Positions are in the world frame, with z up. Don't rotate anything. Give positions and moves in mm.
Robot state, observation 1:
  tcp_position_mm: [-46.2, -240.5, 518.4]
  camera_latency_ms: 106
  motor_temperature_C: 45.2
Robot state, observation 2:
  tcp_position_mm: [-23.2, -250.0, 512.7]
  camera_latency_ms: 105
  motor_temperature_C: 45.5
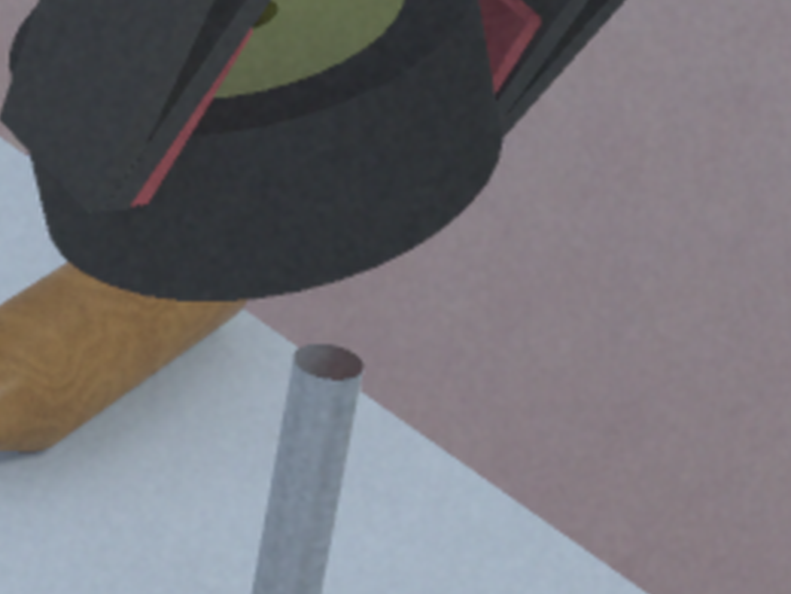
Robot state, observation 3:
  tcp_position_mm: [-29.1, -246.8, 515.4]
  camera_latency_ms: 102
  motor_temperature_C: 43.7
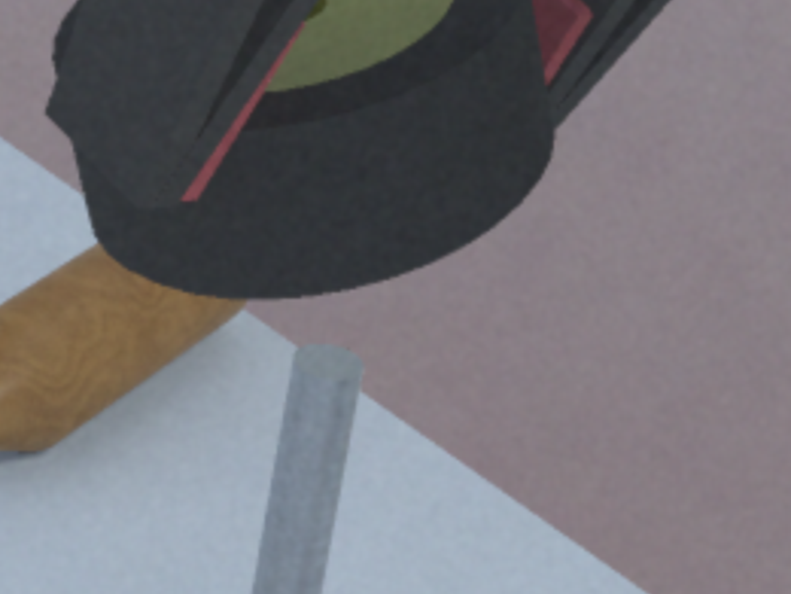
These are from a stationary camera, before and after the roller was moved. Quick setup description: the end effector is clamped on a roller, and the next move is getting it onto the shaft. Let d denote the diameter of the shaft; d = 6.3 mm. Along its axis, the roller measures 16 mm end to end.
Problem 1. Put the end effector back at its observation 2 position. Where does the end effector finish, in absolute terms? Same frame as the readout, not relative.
[-23.2, -250.0, 512.7]
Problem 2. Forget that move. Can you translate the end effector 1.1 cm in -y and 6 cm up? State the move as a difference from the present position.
[0.0, -11.0, 60.0]
